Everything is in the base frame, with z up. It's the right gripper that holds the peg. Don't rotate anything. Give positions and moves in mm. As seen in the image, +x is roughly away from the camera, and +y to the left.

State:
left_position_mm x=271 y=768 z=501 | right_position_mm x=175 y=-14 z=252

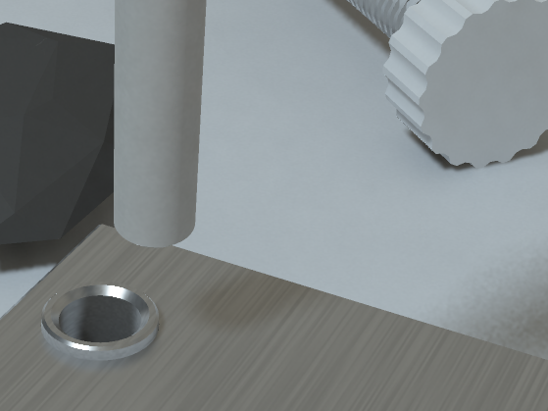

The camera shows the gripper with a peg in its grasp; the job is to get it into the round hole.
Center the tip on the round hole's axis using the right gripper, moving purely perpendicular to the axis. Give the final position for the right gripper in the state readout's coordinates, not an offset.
x=180 y=-7 z=252
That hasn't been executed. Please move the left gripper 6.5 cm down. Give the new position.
x=271 y=768 z=436
